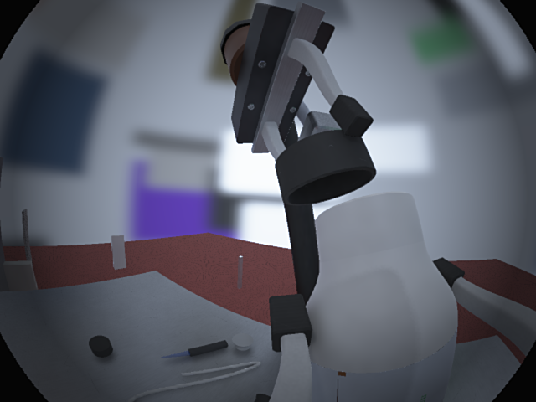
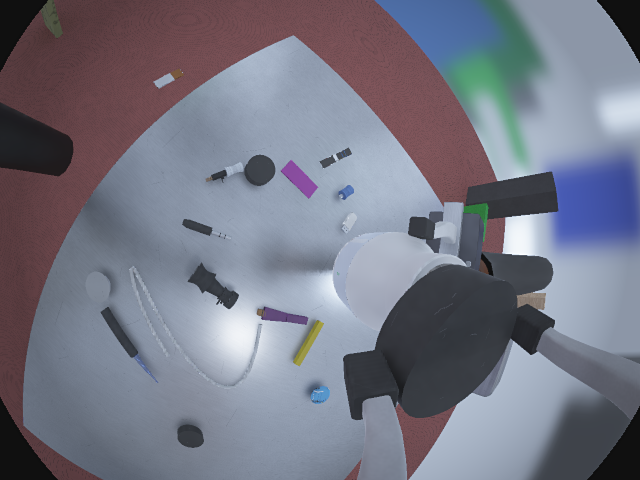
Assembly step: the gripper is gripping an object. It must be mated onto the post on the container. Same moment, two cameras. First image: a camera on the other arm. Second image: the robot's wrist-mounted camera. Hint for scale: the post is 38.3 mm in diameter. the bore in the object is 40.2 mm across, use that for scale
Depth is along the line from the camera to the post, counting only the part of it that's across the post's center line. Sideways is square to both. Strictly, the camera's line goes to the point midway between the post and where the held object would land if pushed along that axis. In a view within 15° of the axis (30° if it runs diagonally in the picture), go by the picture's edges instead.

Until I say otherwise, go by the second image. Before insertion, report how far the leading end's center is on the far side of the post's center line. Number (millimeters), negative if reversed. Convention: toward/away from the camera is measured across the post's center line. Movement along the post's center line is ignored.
-11.3

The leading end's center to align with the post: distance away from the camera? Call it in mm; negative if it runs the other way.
11.3

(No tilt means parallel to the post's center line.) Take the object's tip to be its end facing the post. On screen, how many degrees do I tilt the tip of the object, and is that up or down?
6°, down

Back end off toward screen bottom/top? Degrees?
Toward screen bottom, 6°

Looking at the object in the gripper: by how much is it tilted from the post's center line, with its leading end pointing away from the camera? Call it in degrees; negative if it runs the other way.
-7

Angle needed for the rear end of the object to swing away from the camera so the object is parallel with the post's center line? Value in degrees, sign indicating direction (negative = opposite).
-7
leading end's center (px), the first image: [330, 189]
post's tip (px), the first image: [364, 211]
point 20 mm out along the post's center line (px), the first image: [352, 164]
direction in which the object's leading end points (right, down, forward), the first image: [0.20, 0.94, -0.29]
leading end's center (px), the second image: [436, 331]
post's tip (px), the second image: [442, 302]
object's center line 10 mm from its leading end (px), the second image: [456, 347]
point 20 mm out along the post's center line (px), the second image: [478, 315]
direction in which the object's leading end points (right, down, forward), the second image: [-0.23, -0.15, 0.96]
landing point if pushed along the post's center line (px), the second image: [411, 317]
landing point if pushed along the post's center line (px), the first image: [336, 223]
